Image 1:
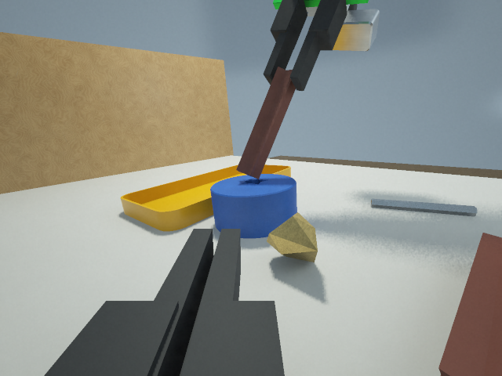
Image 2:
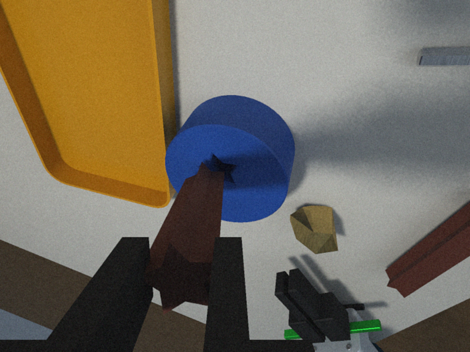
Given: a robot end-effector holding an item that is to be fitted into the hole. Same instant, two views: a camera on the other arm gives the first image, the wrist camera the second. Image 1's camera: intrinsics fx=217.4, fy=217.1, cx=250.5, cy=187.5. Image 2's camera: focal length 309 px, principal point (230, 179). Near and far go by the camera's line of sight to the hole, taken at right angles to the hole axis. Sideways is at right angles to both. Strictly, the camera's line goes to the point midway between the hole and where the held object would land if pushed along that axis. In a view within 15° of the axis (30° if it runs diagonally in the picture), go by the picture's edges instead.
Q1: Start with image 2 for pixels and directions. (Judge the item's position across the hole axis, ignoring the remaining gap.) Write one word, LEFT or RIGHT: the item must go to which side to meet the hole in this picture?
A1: RIGHT

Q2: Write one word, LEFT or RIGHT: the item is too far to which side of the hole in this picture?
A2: LEFT

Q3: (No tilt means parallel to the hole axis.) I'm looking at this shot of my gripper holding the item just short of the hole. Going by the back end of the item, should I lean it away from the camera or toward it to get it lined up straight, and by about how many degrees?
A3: Away from the camera, 30°

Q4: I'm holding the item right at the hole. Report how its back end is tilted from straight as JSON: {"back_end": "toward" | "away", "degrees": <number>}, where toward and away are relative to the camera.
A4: {"back_end": "toward", "degrees": 30}

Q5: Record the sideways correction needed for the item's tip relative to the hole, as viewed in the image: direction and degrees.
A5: Right, 4°

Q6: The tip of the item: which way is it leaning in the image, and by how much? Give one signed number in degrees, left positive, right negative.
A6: 4°

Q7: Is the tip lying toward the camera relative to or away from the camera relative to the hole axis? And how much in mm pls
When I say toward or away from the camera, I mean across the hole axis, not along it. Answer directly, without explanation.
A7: away, 5.4 mm

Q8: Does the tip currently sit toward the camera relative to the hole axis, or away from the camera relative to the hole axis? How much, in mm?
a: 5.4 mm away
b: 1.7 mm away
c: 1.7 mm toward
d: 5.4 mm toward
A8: a

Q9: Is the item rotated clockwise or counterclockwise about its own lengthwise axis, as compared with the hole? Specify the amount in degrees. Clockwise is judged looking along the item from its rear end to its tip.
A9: 0°
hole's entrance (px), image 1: (253, 181)
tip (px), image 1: (246, 174)
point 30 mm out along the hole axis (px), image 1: (251, 151)
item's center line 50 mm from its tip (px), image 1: (265, 128)
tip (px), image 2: (206, 181)
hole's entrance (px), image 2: (218, 171)
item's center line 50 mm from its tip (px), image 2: (198, 210)
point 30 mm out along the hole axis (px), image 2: (203, 204)
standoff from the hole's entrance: 7.4 mm
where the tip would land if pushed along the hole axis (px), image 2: (209, 174)
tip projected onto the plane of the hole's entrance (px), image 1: (247, 181)
